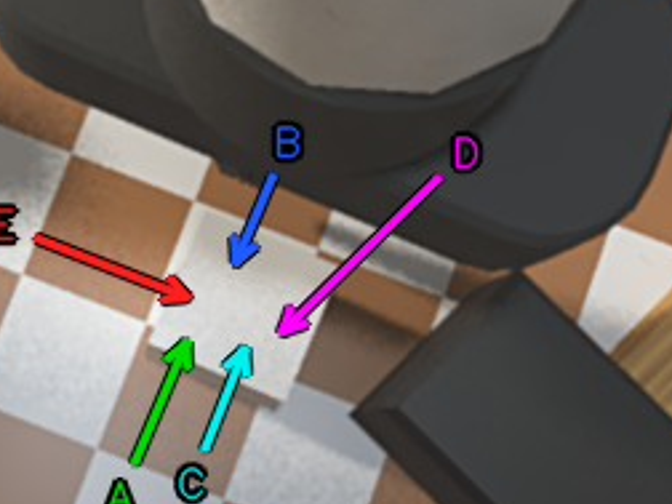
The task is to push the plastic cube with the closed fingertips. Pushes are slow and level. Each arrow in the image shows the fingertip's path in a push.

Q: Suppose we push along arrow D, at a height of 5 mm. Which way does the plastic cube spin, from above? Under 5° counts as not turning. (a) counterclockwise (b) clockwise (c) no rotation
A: b
